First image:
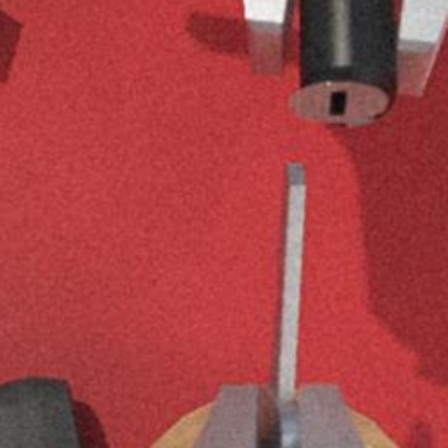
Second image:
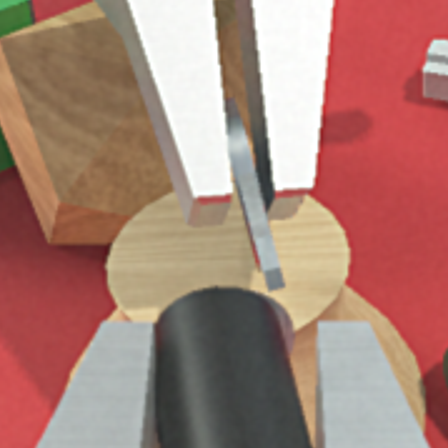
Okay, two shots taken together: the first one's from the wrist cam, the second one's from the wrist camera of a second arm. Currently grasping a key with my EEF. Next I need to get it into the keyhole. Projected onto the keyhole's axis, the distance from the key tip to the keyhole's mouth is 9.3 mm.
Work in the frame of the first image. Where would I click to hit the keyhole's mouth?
(338, 103)
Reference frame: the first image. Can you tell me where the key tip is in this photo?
(293, 163)
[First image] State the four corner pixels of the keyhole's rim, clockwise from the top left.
(330, 90), (347, 90), (345, 115), (328, 115)
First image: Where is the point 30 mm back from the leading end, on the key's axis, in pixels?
(281, 377)
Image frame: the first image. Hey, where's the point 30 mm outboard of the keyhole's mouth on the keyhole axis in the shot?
(342, 309)
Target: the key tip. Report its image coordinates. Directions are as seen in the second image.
(274, 279)
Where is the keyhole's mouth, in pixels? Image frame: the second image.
(228, 342)
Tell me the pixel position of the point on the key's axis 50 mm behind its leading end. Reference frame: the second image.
(242, 171)
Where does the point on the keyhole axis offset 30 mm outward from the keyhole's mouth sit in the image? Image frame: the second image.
(195, 186)
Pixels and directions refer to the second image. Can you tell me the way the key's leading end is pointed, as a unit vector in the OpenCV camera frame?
[0.08, 0.17, -0.98]
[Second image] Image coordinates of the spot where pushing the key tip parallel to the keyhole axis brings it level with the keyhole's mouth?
(288, 332)
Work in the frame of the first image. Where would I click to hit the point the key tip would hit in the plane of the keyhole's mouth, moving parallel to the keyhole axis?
(292, 102)
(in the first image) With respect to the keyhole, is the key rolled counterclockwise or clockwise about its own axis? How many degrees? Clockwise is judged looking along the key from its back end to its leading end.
Clockwise, 11.9°
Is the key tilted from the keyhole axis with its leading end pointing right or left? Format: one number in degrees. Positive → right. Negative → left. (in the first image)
4.1
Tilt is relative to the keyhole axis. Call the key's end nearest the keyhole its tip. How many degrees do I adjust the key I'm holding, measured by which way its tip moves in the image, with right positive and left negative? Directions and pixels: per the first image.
-4.1°
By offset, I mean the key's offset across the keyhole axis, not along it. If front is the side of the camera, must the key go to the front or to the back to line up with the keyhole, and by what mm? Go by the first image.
To the back, 1 mm.
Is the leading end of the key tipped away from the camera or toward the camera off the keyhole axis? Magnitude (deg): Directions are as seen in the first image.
Toward, 19.1°
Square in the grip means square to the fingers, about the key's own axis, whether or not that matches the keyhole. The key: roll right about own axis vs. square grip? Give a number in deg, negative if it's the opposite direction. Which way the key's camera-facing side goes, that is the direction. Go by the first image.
11.3
